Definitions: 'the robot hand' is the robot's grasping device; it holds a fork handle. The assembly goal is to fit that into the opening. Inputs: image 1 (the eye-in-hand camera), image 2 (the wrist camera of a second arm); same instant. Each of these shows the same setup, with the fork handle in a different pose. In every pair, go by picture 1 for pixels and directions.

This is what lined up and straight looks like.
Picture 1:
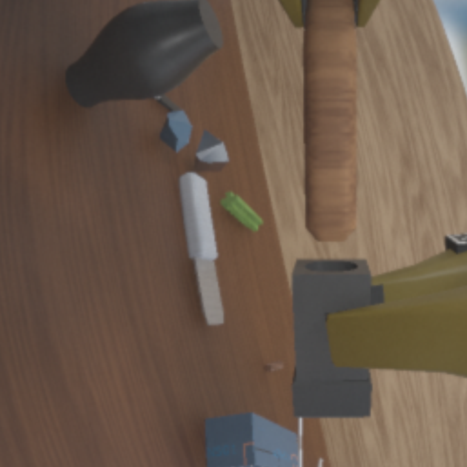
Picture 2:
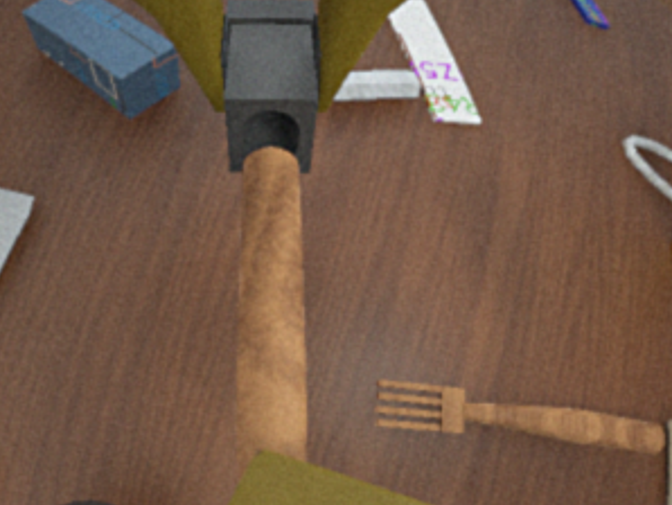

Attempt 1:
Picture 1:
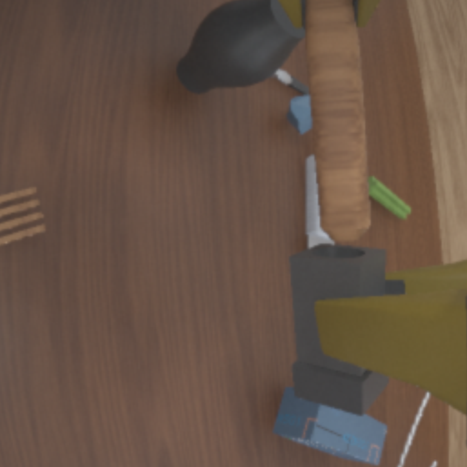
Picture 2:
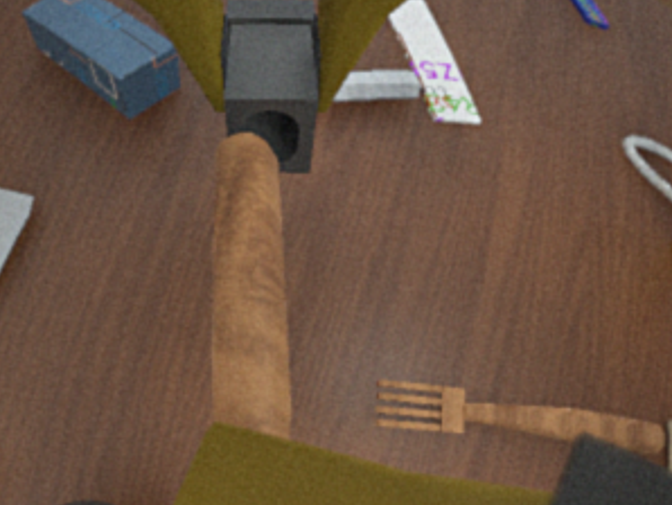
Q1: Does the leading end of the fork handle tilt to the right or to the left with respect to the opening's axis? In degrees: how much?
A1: 2° right
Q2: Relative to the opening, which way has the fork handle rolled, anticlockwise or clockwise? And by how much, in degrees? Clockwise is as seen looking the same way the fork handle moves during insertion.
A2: 24° anticlockwise
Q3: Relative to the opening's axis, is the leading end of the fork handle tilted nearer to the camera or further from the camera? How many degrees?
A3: 1° further
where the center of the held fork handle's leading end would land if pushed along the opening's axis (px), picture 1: [346, 248]

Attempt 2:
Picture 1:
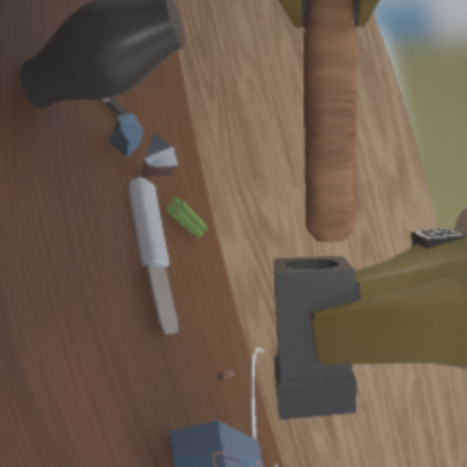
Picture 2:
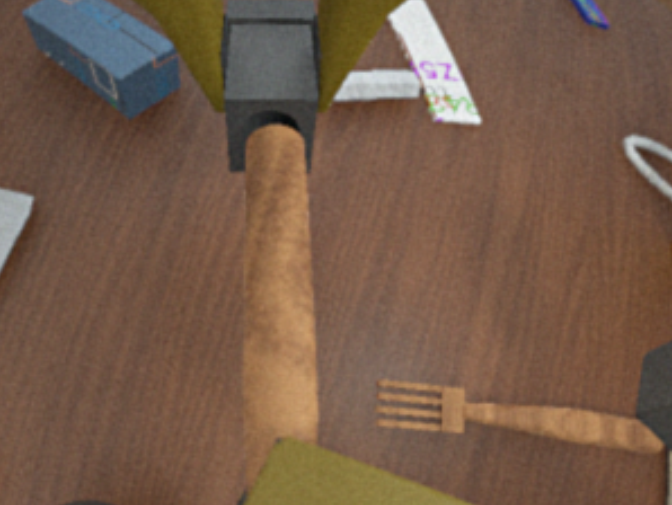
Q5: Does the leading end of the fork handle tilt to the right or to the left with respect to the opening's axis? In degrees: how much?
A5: 1° right
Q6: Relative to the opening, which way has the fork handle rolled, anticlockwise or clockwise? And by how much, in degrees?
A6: 2° anticlockwise
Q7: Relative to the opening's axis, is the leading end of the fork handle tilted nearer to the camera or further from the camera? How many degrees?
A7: 1° further
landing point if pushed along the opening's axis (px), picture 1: [330, 263]

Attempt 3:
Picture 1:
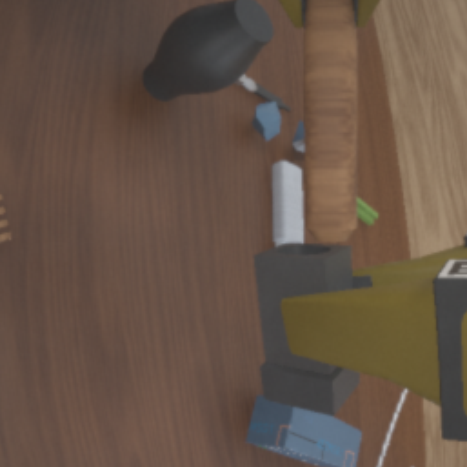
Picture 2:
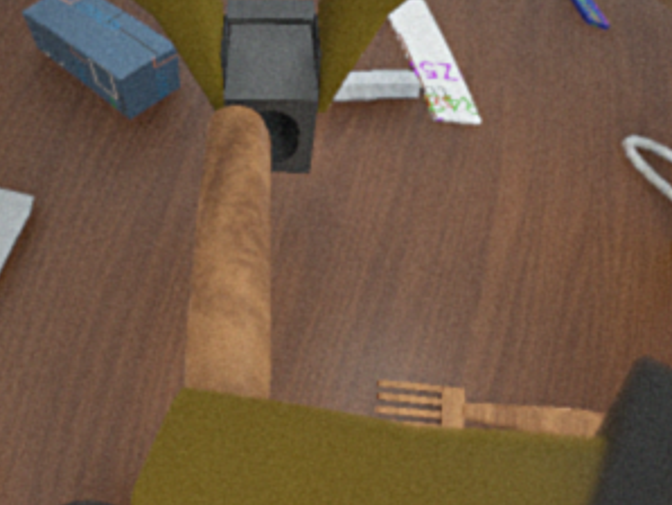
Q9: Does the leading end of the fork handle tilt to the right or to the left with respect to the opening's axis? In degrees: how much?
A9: 2° left
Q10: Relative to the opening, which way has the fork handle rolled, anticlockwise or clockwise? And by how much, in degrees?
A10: 18° anticlockwise
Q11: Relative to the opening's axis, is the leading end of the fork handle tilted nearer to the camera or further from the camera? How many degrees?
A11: 1° further
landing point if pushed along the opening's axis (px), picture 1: [331, 246]

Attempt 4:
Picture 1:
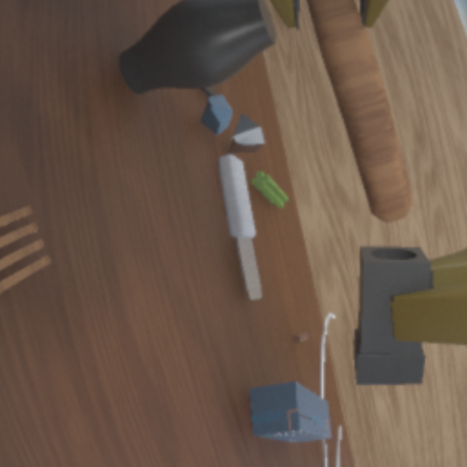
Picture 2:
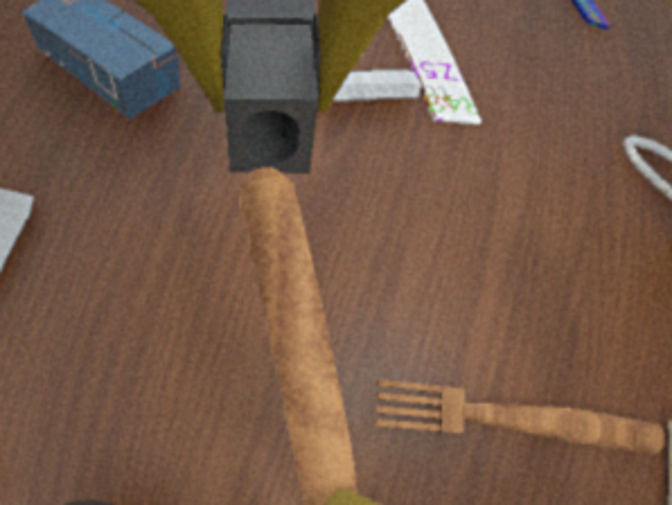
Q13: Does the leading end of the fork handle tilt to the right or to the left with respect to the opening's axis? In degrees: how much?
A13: 15° right
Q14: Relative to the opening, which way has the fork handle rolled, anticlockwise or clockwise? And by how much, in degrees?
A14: 6° anticlockwise
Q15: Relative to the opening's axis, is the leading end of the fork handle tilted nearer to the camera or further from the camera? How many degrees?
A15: 15° further
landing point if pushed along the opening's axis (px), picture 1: [393, 252]

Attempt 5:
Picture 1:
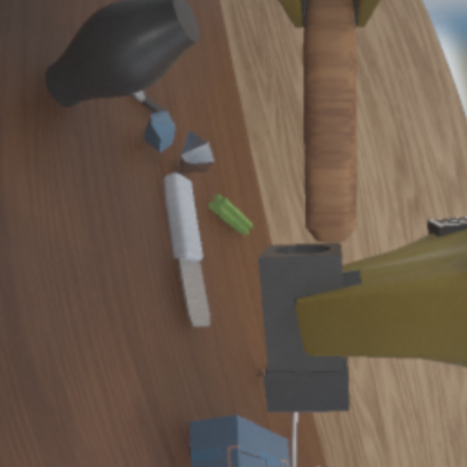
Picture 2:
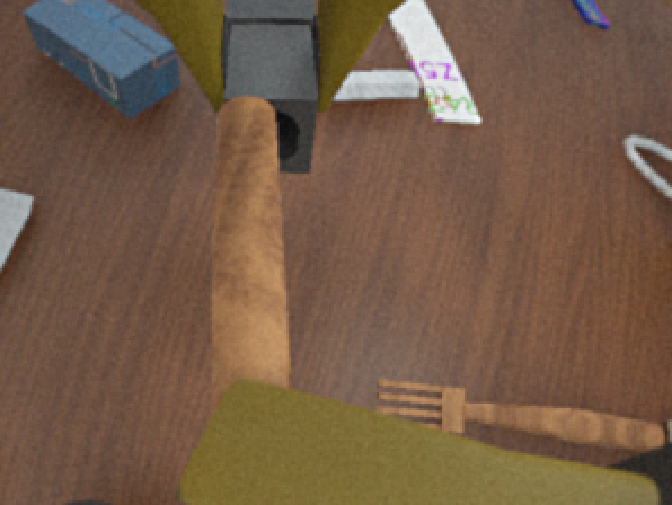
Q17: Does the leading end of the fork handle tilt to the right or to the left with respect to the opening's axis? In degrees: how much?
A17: 1° left
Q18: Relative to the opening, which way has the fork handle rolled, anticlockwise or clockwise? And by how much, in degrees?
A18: 0°
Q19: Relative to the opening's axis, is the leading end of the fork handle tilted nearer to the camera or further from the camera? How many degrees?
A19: 2° further
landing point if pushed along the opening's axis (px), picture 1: [331, 245]
